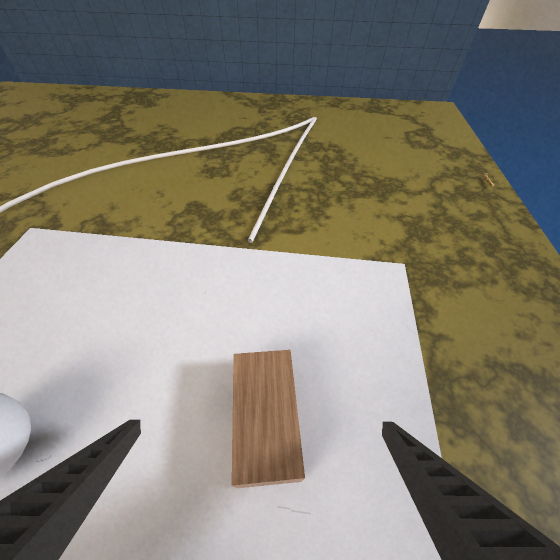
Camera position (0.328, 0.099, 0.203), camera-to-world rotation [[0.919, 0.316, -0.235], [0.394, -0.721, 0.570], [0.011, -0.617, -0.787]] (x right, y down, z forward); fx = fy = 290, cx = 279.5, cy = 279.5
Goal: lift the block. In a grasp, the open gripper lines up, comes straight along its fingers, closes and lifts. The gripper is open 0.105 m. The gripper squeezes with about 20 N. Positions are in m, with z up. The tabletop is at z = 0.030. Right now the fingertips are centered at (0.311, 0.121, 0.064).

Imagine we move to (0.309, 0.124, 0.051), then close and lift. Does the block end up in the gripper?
Yes.
